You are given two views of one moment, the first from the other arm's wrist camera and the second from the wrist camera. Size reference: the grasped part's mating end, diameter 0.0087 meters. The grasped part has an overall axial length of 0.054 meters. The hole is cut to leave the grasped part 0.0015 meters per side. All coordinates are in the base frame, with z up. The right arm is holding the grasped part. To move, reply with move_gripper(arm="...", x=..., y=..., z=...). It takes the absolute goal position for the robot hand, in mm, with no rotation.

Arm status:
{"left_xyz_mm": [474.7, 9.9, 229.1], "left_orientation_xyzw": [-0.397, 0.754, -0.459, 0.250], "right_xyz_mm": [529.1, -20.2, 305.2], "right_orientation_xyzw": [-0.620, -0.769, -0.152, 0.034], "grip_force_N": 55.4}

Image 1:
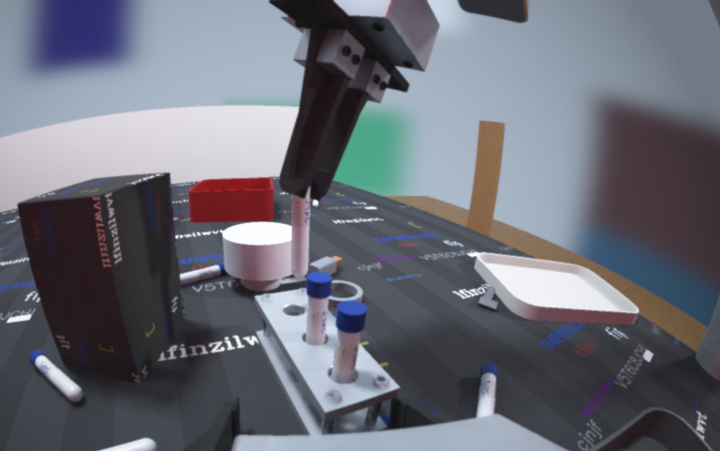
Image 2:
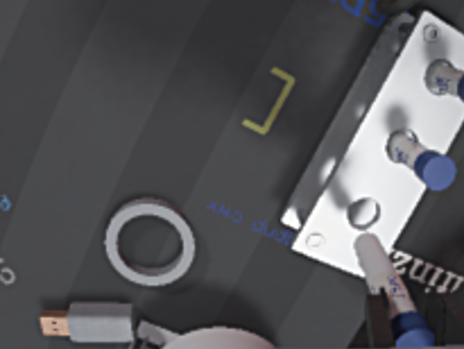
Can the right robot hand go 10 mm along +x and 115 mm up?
move_gripper(arm="right", x=539.1, y=-20.2, z=420.2)
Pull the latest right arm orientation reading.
[-0.620, -0.769, -0.152, 0.034]
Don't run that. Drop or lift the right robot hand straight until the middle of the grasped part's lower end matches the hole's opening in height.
move_gripper(arm="right", x=529.1, y=-20.2, z=288.6)
